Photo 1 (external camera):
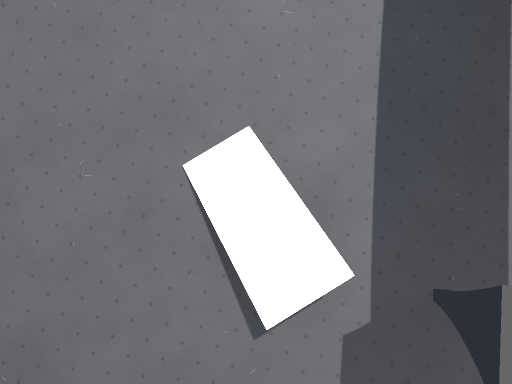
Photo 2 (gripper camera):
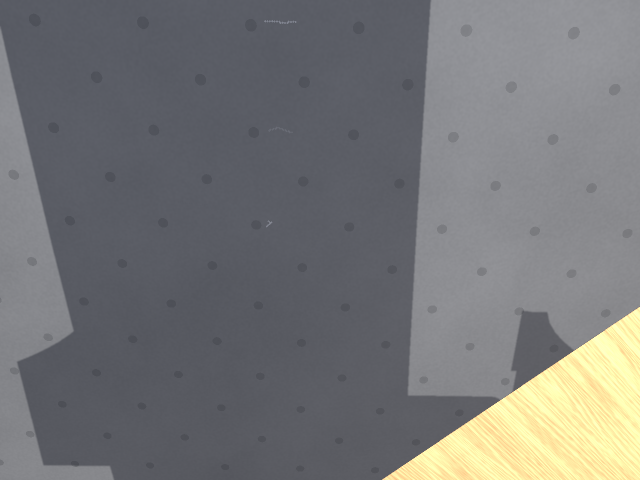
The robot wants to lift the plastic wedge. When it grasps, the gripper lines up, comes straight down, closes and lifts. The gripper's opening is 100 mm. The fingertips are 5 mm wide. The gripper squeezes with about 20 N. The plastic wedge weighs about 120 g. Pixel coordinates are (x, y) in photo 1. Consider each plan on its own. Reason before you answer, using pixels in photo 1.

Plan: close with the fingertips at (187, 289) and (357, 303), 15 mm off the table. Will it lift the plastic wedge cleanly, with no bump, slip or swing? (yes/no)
Way in: clear.
The fingers overlap it by 34 mm from their tips.
They meet a corner or a slope.
That's too steep for friction to hold.
Answer: no

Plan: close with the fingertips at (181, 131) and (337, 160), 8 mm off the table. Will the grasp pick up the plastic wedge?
Way in: clear.
The fingers overlap it by 4 mm from their tips.
They meet a corner or a slope.
That's too steep for friction to hold.
Answer: No.

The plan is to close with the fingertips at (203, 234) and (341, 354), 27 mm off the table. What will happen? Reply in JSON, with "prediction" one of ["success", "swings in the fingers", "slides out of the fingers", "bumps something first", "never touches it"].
Way in: clear.
The fingers overlap it by 23 mm from their tips.
They meet a corner or a slope.
That's too steep for friction to hold.
Answer: {"prediction": "slides out of the fingers"}

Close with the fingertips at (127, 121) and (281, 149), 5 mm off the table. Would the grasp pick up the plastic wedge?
Way in: clear.
The fingers overlap it by 7 mm from their tips.
They only catch its edge, so the first finger pushes it aside.
Answer: No.

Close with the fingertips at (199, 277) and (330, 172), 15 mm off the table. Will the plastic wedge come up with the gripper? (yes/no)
Way in: clear.
The fingers overlap it by 18 mm from their tips.
Width at the pads: 50 mm
Once gripped, the pads press on it about 5° from head-on.
Weight: about 120 g
Center of mass: (269, 234), 6 mm horizontally from the middle of where it's gripped
The pads can hold that.
Answer: yes
